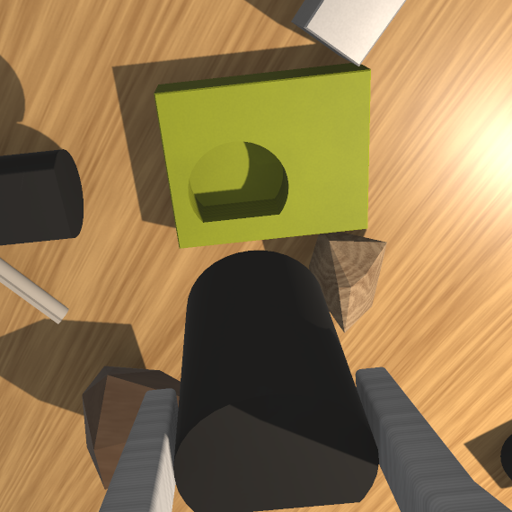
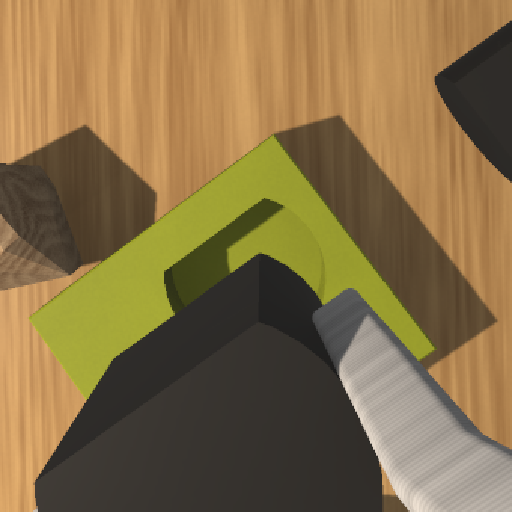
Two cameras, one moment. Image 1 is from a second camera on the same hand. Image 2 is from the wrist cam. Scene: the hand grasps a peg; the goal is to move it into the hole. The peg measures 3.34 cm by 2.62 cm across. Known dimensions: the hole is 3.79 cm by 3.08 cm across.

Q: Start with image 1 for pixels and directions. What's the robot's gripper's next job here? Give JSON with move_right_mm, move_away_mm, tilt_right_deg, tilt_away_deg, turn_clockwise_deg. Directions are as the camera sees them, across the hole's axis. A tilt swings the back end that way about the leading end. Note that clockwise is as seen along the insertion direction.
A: {"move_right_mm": 0.0, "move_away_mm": -1.4, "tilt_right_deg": 0, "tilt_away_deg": 0, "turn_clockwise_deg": 0}

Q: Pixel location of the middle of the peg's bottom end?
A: (255, 310)

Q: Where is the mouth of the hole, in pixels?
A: (238, 190)

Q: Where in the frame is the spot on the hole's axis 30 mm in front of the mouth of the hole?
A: (243, 225)

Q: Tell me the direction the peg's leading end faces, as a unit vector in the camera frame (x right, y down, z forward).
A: [-0.02, -0.43, 0.90]

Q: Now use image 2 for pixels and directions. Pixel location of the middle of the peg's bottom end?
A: (224, 359)

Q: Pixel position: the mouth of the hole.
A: (243, 275)

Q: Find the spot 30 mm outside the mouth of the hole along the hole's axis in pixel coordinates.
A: (239, 302)

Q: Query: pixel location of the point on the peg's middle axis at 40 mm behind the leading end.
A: (206, 468)

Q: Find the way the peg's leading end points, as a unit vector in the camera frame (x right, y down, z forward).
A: [0.14, 0.00, 0.99]

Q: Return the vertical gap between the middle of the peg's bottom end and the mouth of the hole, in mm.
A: 74.5 mm

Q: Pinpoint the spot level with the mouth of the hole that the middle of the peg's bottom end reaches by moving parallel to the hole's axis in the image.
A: (240, 271)

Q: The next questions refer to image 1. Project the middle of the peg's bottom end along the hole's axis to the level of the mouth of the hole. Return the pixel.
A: (238, 193)
